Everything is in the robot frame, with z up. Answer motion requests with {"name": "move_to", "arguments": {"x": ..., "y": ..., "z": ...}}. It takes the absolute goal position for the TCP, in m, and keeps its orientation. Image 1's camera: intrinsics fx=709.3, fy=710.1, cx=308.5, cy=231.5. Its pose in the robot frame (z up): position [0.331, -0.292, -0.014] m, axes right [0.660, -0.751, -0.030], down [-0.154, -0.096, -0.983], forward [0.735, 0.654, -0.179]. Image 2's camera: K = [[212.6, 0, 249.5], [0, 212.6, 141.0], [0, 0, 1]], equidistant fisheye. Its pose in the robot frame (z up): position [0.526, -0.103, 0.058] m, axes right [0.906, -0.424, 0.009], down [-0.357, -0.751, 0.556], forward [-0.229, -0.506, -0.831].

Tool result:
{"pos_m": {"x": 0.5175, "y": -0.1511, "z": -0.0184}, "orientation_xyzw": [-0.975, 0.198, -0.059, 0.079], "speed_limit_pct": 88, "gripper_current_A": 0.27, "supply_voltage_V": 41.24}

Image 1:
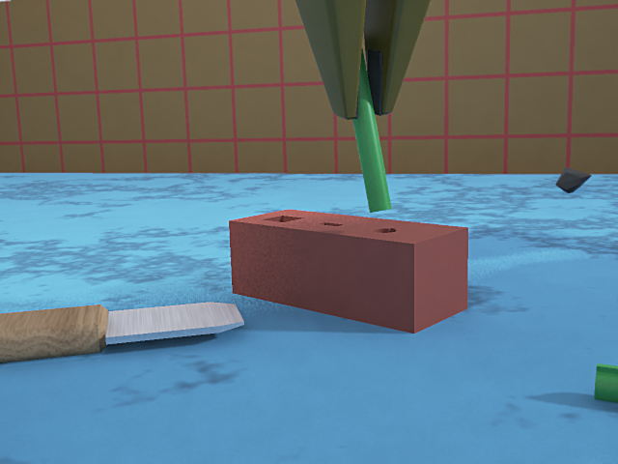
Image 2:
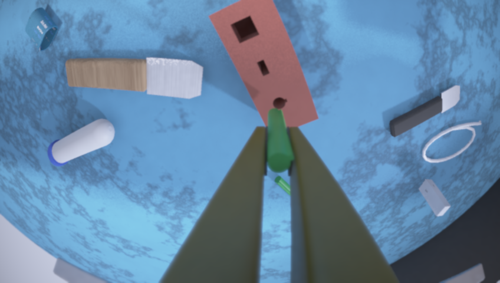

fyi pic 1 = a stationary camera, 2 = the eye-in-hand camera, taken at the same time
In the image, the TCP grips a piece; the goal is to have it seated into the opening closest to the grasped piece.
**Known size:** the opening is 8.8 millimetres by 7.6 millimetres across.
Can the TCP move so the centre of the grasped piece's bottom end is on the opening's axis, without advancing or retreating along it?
{"name": "move_to", "arguments": {"x": 0.5223, "y": -0.1493, "z": -0.0184}}
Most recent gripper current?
0.27 A
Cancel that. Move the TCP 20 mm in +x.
{"name": "move_to", "arguments": {"x": 0.5375, "y": -0.1511, "z": -0.0184}}
